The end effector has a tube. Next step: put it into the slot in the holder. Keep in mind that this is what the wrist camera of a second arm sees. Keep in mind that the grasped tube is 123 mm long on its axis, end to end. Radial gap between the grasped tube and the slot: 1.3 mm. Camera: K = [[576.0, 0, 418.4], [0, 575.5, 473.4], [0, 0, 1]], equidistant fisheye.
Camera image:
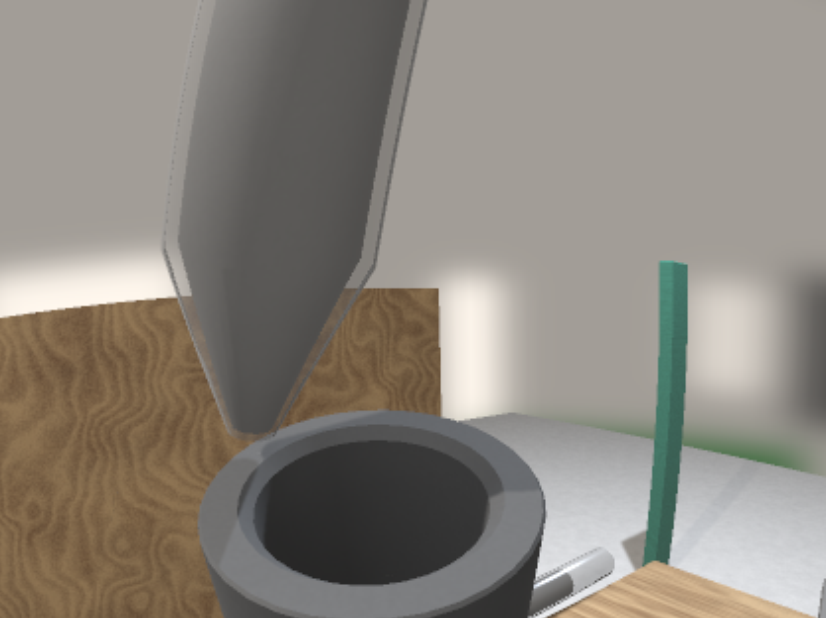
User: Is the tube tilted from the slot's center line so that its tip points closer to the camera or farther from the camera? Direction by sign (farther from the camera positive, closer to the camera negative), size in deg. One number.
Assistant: -5

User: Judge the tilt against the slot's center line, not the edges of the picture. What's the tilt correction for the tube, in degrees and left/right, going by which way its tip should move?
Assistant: 12° right

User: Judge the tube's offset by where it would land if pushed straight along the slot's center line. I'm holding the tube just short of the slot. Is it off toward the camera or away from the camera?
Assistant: It's off away from the camera.

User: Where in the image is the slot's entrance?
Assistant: (370, 490)

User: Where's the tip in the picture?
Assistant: (251, 431)

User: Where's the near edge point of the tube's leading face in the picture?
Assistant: (251, 441)

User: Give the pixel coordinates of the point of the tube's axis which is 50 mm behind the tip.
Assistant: (307, 25)

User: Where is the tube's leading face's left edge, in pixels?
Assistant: (227, 429)

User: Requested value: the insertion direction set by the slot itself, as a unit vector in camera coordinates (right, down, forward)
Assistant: [0.00, 0.83, 0.56]

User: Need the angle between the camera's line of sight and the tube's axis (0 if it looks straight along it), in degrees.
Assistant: 66 degrees

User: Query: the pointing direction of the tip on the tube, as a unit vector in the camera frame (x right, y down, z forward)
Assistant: [-0.18, 0.88, 0.44]

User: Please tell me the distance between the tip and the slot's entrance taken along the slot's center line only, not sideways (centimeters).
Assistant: 0.3 cm

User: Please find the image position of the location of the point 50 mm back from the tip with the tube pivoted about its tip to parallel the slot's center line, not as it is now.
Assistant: (211, 16)

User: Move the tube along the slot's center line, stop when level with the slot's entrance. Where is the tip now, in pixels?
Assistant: (255, 452)
